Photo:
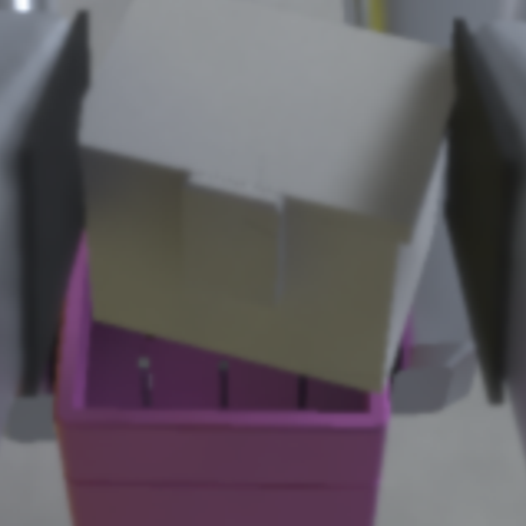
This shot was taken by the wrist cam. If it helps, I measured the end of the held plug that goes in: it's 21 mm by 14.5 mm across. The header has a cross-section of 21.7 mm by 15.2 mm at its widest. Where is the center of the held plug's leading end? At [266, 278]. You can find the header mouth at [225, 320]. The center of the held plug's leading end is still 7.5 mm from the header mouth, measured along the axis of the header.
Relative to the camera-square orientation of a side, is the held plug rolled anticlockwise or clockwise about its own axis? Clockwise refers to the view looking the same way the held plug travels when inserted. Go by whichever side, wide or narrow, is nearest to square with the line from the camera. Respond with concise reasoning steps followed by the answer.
Across its leading end, its midline runs from [128, 243] to [408, 314]
Square to the camera, that would run from [120, 275] to [412, 281]
So it's rolled about 16° clockwise
Answer: clockwise
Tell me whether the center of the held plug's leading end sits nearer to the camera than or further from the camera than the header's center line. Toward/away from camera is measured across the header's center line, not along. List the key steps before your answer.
Leading end at [266, 278], header at [225, 320]
Gap along the axis ≈ 7.5 mm
Pushed straight in, it lands at [265, 330]
Its miss has a component of 10.1 px nearer to the camera
Scale that way ≈ 11.63 px/mm
Offset = 10.1 / 11.63 = 0.9 mm
Answer: nearer
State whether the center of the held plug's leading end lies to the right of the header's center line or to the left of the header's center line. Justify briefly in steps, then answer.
Leading end at [266, 278], header at [225, 320]
Gap along the axis ≈ 7.5 mm
Pushed straight in, it lands at [265, 330]
Its miss has a component of 40.8 px to the right
Scale that way ≈ 13.33 px/mm
Offset = 40.8 / 13.33 = 3.1 mm
Answer: right
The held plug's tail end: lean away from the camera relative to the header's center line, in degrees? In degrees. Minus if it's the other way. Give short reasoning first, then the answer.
If it were straight, the held plug would be seen about 31° from end-on
It's seen about 36° from end-on
Its tail end leans 36 - 31 = 5° further from the camera, so its leading end points nearer to the camera
Answer: 5
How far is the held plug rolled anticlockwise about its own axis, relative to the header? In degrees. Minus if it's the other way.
-16
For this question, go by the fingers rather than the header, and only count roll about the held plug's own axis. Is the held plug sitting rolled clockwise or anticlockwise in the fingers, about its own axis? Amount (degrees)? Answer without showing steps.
16° clockwise
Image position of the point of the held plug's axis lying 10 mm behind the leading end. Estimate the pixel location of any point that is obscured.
[269, 191]
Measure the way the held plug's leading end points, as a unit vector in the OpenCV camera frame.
[-0.04, 0.66, 0.75]
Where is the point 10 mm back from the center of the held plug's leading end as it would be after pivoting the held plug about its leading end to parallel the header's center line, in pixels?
[268, 201]
